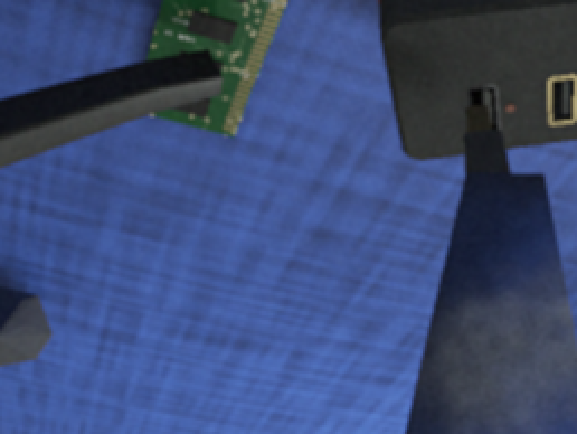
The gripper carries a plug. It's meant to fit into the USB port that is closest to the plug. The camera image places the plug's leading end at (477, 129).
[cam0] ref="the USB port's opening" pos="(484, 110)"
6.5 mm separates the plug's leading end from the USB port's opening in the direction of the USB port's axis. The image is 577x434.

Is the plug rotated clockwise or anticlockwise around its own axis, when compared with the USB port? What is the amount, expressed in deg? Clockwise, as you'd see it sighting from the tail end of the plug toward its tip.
Clockwise, 4 degrees

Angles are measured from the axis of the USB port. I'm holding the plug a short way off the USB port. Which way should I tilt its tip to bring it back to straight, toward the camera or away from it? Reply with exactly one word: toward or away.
toward

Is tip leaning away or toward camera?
away

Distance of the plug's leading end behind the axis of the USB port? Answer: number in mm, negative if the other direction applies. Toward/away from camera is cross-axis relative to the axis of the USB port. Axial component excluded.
-1.3

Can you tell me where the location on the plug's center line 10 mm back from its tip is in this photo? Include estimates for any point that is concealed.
(482, 160)

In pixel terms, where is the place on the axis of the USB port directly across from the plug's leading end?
(488, 132)

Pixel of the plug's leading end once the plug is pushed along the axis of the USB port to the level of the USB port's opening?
(473, 107)
